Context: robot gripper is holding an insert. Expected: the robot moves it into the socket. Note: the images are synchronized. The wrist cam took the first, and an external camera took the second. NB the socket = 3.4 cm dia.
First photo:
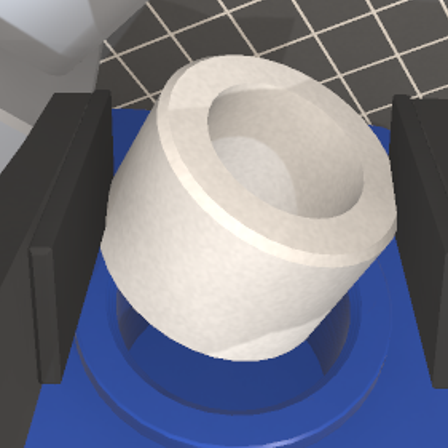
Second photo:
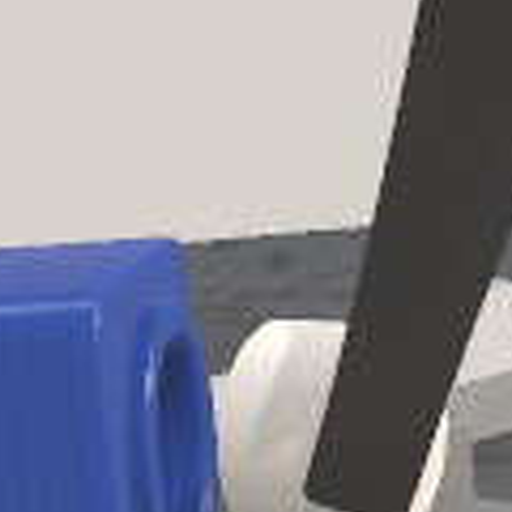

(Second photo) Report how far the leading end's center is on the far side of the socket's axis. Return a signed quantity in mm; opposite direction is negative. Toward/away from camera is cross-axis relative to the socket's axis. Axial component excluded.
3.0
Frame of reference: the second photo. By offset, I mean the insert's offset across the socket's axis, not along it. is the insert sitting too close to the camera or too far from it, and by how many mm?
too far from the camera, 3.0 mm
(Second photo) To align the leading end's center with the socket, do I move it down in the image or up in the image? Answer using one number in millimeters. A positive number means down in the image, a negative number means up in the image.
2.5
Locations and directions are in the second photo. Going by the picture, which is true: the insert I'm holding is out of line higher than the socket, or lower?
higher
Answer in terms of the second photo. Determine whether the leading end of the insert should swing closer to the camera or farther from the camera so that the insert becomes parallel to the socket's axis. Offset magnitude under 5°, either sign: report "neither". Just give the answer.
closer
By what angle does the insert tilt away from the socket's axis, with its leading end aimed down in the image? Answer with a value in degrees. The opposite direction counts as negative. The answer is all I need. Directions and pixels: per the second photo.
-8
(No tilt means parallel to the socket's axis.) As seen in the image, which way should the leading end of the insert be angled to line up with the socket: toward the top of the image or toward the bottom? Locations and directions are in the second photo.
bottom
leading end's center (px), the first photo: [216, 248]
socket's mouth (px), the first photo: [235, 294]
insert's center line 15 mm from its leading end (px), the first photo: [266, 177]
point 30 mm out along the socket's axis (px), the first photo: [253, 155]
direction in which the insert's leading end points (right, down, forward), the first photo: [-0.45, 0.69, 0.57]
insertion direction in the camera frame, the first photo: [-0.10, 0.73, 0.68]
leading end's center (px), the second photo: [276, 428]
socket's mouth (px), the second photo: [186, 451]
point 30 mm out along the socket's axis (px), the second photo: [385, 438]
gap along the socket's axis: 13.1 mm
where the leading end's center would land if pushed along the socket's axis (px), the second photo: [189, 434]
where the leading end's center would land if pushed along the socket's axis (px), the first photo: [210, 303]
